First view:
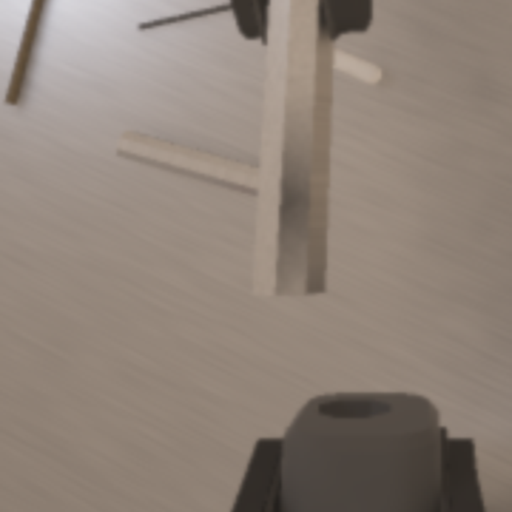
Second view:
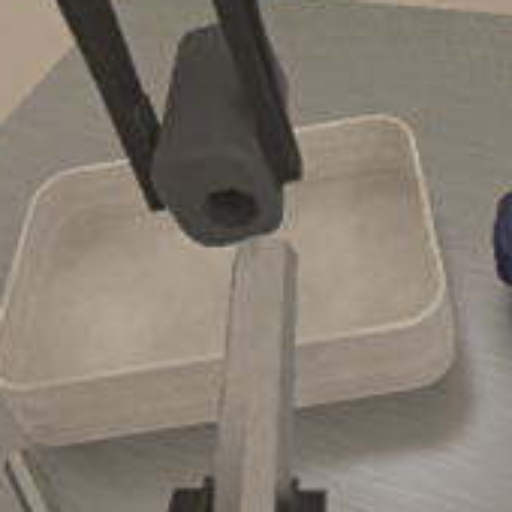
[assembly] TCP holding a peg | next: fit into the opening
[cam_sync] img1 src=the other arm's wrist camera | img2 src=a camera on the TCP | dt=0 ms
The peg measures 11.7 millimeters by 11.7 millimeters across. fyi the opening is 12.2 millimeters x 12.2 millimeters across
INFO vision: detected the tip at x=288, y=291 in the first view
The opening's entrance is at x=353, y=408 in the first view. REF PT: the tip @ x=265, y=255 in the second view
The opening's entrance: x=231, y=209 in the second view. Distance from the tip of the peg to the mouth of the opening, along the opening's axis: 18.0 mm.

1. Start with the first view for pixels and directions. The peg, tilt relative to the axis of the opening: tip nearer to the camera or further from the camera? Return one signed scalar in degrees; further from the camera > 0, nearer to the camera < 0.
0
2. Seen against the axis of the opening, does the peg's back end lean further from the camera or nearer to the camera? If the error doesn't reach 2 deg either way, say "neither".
neither
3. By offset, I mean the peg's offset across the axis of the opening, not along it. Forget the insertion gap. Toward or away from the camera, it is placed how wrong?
Too much toward the camera
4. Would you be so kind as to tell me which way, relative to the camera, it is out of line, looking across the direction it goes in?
Toward the camera
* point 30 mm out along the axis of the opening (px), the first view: x=358, y=213
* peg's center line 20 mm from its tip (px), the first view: x=294, y=164
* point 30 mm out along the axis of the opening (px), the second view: x=217, y=337
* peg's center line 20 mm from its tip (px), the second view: x=259, y=352
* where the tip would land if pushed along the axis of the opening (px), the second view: x=269, y=183
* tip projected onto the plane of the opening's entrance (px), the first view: x=282, y=416
